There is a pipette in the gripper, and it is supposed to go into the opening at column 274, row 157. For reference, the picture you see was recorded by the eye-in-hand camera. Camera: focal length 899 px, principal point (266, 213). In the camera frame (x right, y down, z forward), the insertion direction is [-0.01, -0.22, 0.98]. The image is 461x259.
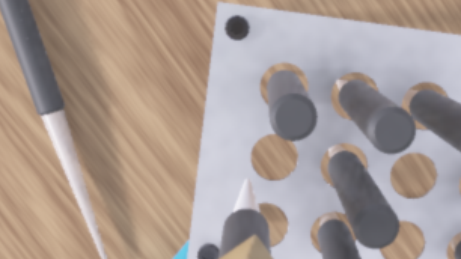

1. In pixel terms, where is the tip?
(247, 181)

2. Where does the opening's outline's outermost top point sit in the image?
(274, 133)

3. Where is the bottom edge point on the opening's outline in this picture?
(274, 180)

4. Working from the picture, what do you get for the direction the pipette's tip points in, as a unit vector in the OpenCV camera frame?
[-0.01, -0.22, 0.98]

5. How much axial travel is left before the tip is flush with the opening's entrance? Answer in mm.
Hard to tell from nearly end-on: probably 1 to 25 mm. A side view would settle it.

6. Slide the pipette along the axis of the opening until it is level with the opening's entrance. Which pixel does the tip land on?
(248, 170)

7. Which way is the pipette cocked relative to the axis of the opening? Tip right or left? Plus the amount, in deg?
0 degrees

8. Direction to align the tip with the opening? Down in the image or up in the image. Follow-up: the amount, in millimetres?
up, 3.3 mm

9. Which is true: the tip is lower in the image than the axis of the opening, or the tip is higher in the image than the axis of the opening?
lower

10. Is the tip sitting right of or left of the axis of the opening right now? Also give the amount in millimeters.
left, 6.5 mm

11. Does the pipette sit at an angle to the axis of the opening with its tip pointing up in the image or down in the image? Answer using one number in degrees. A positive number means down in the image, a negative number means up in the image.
0

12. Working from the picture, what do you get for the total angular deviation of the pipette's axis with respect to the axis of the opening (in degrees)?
0 degrees
